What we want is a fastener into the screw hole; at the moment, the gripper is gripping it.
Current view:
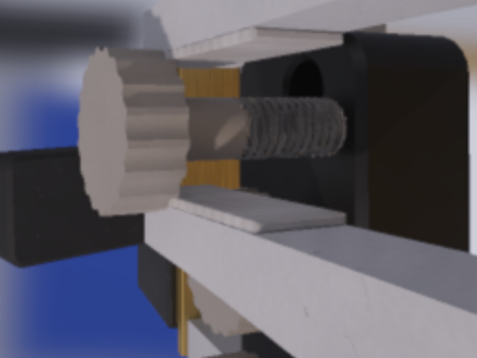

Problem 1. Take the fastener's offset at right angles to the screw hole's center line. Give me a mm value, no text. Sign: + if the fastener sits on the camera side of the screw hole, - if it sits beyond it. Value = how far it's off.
7.8

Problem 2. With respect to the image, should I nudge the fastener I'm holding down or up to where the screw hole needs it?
up

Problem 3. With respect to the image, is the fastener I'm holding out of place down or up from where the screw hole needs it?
down

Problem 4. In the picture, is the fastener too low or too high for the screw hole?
It's too low in the picture.
